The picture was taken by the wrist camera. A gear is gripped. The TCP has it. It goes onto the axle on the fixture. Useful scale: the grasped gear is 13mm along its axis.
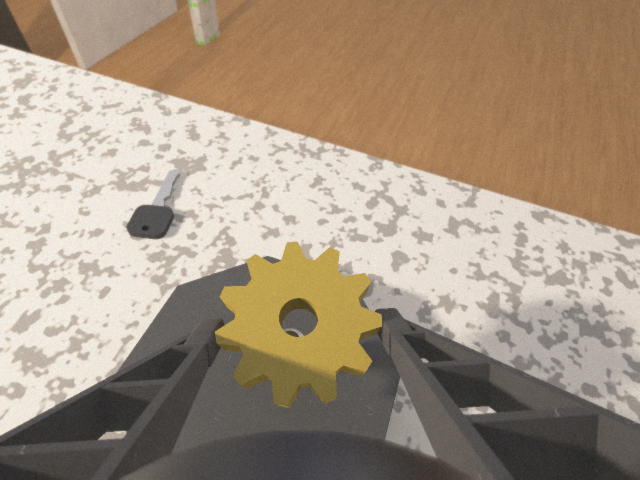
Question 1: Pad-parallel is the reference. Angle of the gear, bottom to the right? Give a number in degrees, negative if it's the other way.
0
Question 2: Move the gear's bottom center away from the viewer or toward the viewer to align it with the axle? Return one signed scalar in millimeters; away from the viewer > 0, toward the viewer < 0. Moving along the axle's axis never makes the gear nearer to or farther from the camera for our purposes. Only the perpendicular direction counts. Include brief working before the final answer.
Bottom at [300, 326], axle at [289, 340]
Gap along the axis ≈ 10.4 mm
Pushed straight on, it lands at [299, 339]
Its miss has a component of 0.2 px away from the viewer
Scale that way ≈ 2.54 px/mm
Offset = 0.2 / 2.54 = 0.1 mm
Answer: -0.1
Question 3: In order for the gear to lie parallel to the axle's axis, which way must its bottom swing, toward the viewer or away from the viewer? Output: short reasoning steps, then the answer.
Bottom at [300, 326]
10 mm back along its center line: [298, 319]
If it were straight, that would be at [300, 312]
The difference has a component of 6.8 px toward the viewer
At about 2.75 px/mm, that's 6.8 / 2.75 = 2.5 mm
Its back end leans asin(2.5 / 10) = 14° that way, so its bottom points away from the viewer
Answer: Toward
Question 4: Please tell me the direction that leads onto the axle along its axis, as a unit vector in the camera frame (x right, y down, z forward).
[-0.04, 0.62, 0.79]
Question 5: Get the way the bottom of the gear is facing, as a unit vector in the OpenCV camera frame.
[-0.01, 0.40, 0.92]
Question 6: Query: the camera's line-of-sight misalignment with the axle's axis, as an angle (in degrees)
25°
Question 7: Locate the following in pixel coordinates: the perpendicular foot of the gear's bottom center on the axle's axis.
[289, 327]
